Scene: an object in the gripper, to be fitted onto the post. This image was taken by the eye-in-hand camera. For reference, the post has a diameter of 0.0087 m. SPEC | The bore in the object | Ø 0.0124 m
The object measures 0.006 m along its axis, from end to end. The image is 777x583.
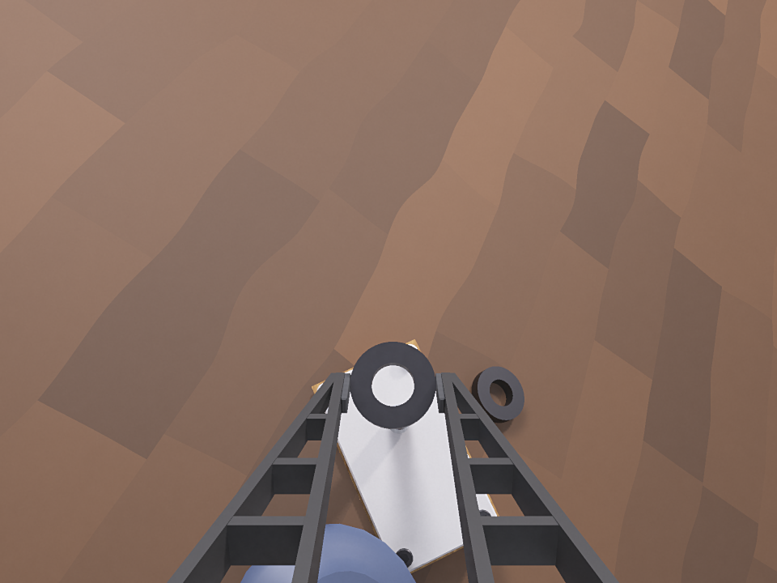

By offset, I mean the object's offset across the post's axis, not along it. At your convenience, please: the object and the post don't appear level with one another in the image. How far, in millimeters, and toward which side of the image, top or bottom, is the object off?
Toward the top, 6.8 mm
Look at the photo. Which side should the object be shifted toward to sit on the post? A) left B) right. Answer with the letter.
B
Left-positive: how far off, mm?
2.3 mm
